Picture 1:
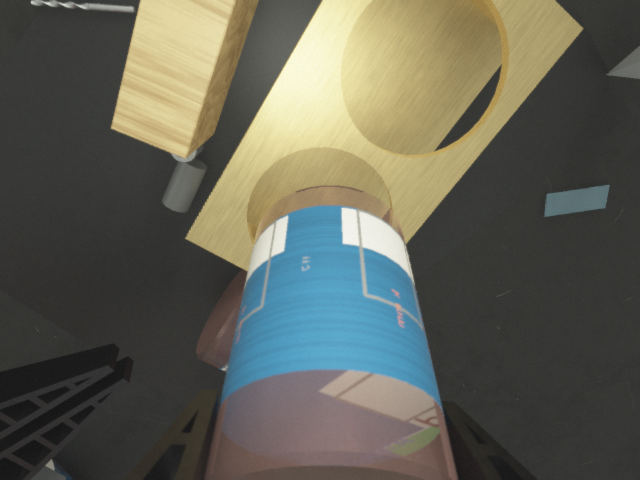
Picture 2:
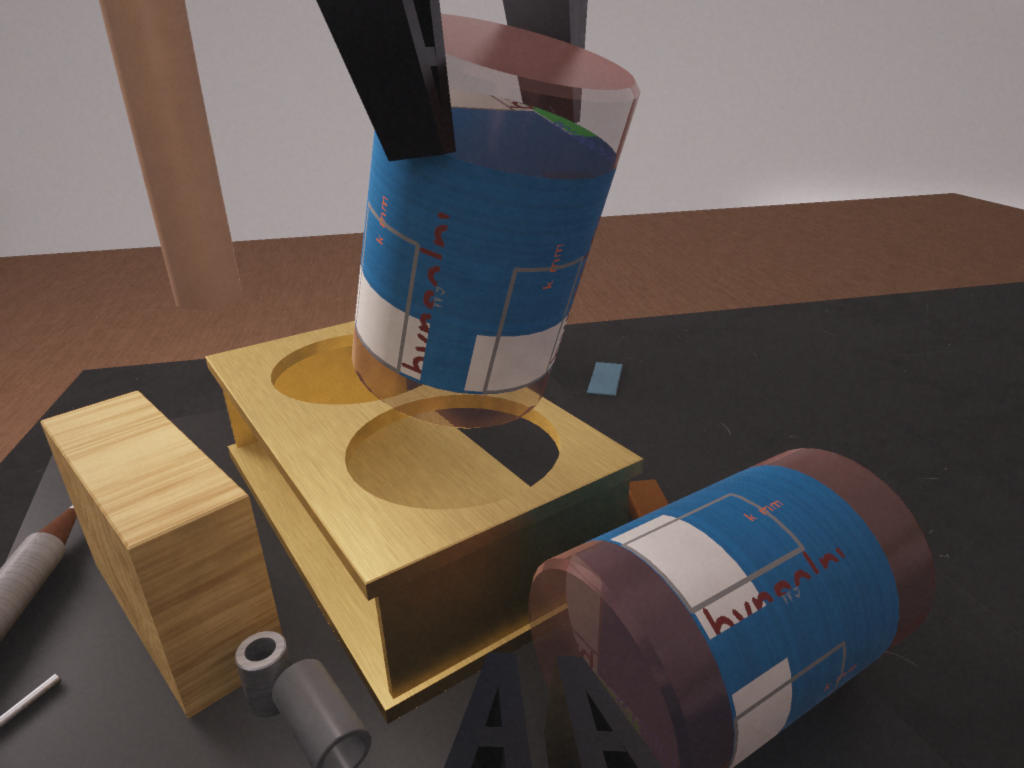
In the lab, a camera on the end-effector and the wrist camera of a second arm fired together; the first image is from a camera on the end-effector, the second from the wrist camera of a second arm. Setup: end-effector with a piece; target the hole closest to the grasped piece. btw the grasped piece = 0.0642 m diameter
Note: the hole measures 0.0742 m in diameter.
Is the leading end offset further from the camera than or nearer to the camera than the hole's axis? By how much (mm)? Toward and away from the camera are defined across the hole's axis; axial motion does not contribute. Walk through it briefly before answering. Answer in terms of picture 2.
Picture 2: leading end at [450, 367], hole at [453, 443]
Picture 1: leading end at [329, 243], hole at [320, 220]
Let g be the gap along the axis, d the offset away from picture 2's camera, and s the offset to the right in picture 2
s ≈ 0.6 mm
In picture 2 it looks 25.3 mm out along the axis: 0.85 g + 0.52 d = 25.3
In picture 1 it looks 2.3 mm across the axis (right is positive): 0.94 d + 0.34 s = 2.3
Solving: g = 28.4 mm, d = 2.2 mm
Answer: Further, 2.2 mm

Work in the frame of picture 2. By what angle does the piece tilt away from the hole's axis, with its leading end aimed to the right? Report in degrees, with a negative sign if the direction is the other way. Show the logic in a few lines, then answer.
Leading end at [450, 367]
50 mm back along its center line: [479, 229]
If it were straight, that would be at [439, 215]
The difference has a component of 38.0 px to the right
At about 3.42 px/mm, that's 38.0 / 3.42 = 11.1 mm
Its back end leans asin(11.1 / 50) = 13° that way, so its leading end points to the left
Answer: -13

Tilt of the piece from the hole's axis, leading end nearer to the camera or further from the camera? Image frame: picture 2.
Further
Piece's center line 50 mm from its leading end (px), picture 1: [329, 341]
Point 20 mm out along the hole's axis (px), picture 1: [323, 237]
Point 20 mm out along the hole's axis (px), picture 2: [450, 392]
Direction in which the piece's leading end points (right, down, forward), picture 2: [-0.22, 0.78, 0.58]
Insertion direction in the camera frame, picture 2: [0.02, 0.89, 0.45]
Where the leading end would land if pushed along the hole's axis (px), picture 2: [455, 440]
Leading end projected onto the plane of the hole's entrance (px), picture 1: [324, 219]

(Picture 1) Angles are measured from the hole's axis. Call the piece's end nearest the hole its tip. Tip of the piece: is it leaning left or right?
Right.
